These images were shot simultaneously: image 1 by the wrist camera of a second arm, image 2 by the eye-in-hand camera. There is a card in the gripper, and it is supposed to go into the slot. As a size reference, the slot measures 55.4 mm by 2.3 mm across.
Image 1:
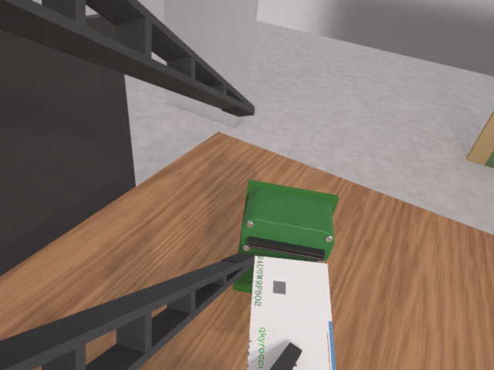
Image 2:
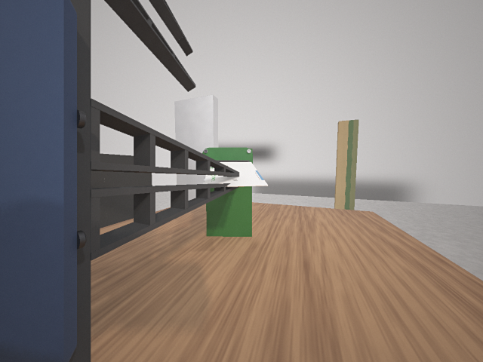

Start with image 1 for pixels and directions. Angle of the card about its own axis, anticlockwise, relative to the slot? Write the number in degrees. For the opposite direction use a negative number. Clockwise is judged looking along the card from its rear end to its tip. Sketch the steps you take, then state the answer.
Across its tip, its midline runs from (256, 255) to (325, 263)
Matched to the slot, that would run from (256, 255) to (325, 263)
So it's rolled about 0°
Answer: 0

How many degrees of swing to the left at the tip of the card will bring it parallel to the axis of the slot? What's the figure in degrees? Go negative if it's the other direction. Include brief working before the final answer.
Tip at (291, 259)
50 mm back along its center line: (291, 330)
If it were straight, that would be at (288, 320)
The difference has a component of 4.2 px to the right
At about 1.6 px/mm, that's 4.2 / 1.6 = 2.6 mm
Its rear end leans asin(2.6 / 50) = 3° that way, so its tip points to the left
Answer: -3

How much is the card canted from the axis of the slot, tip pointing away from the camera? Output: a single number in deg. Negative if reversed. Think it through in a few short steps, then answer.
Tip at (291, 259)
50 mm back along its center line: (291, 330)
If it were straight, that would be at (288, 320)
The difference has a component of 11.9 px further from the camera
At about 0.9 px/mm, that's 11.9 / 0.9 = 13.2 mm
Its rear end leans asin(13.2 / 50) = 15° that way, so its tip points nearer to the camera
Answer: -15

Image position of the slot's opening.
(285, 251)

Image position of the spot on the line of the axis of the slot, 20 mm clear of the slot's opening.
(284, 271)

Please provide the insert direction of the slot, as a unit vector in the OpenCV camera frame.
[0.14, -0.58, 0.80]

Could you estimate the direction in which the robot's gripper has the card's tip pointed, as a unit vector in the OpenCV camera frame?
[0.08, -0.77, 0.63]

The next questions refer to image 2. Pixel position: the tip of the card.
(230, 162)

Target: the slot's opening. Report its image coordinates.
(227, 162)

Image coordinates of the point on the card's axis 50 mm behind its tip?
(232, 173)

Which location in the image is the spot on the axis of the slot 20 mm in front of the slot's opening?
(226, 162)

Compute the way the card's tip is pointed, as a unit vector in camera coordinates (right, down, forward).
[-0.08, -0.32, 0.94]

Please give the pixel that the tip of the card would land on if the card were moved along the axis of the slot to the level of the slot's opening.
(230, 162)

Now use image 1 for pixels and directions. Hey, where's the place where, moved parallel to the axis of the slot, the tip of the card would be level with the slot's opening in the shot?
(291, 252)
